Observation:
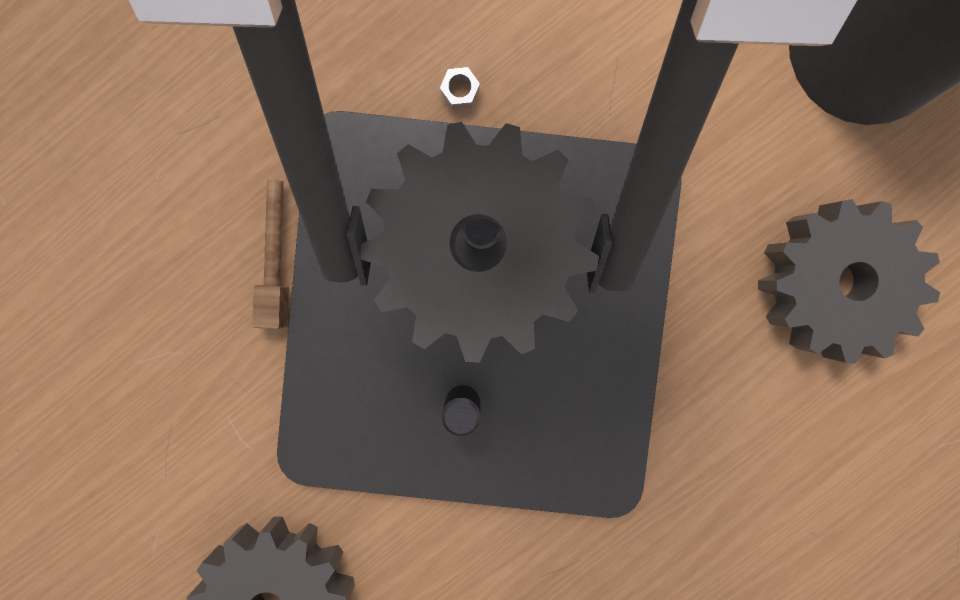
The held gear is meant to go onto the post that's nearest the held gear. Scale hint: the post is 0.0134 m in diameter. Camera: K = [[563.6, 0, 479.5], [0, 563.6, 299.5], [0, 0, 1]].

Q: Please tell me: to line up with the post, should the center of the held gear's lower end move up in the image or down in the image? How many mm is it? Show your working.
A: Bottom at [481, 244], post at [481, 228]
Gap along the axis ≈ 35.8 mm
Pushed straight on, it lands at [480, 250]
Its miss has a component of 21.4 px down in the image
Scale that way ≈ 2.97 px/mm
Offset = 21.4 / 2.97 = 7.2 mm
So: up, 7.2 mm

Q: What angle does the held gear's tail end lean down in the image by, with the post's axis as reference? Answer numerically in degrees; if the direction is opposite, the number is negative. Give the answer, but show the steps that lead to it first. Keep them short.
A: Bottom at [481, 244]
10 mm back along its center line: [479, 243]
If it were straight, that would be at [481, 242]
The difference has a component of 0.7 px down in the image
At about 3.91 px/mm, that's 0.7 / 3.91 = 0.2 mm
Its tail end leans asin(0.2 / 10) = 1° that way, so its bottom points up in the image
So: 1
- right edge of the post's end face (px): [497, 228]
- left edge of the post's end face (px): [464, 228]
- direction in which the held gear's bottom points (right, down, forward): [0.06, -0.07, 1.00]
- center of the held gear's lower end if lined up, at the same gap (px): [482, 218]
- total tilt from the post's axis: 4 degrees
